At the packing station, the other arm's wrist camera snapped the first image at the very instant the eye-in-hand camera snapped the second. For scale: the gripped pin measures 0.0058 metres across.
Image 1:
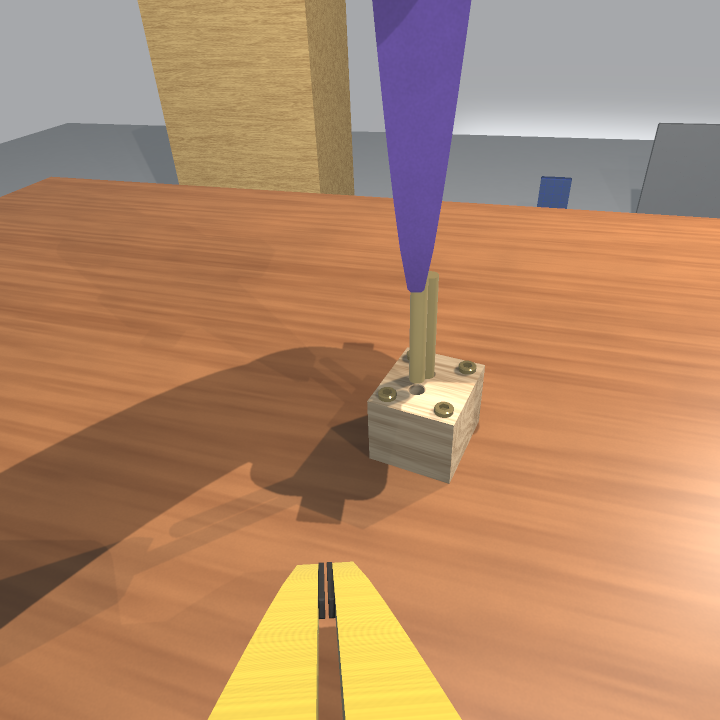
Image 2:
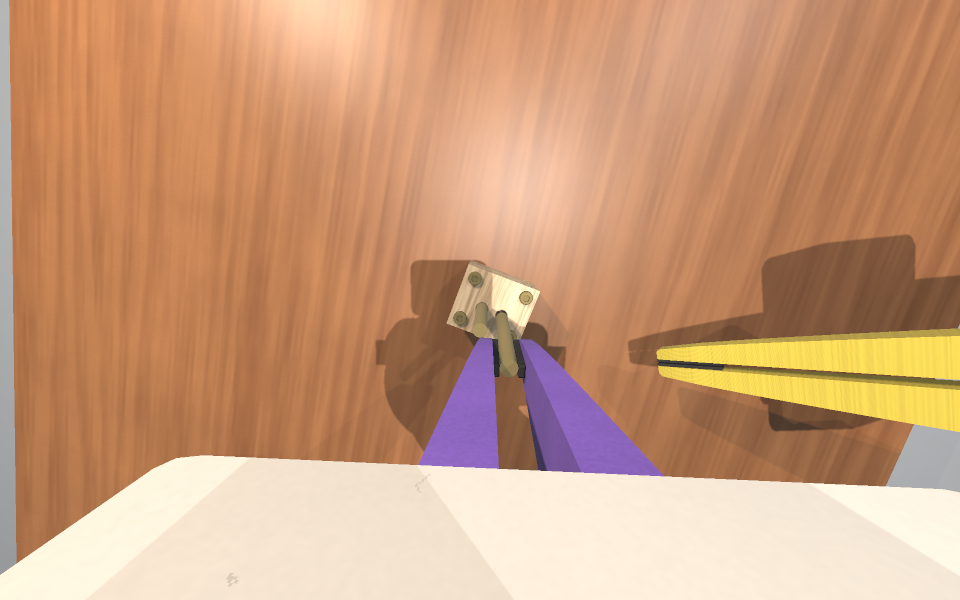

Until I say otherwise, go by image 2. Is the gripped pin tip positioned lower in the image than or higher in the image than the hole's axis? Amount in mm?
0.0 mm
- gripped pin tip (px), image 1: (416, 378)
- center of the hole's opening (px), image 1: (416, 389)
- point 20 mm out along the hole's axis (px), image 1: (417, 344)
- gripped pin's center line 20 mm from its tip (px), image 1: (418, 332)
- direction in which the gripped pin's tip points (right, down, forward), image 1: [0.04, 0.82, 0.57]
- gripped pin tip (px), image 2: (501, 318)
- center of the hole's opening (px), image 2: (501, 316)
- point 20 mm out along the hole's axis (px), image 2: (503, 326)
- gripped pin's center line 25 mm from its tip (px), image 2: (503, 331)
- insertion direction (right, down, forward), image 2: [0.03, -0.17, 0.99]
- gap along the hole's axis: 4.9 mm
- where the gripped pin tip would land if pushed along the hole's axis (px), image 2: (501, 316)
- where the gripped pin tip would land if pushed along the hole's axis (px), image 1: (416, 389)
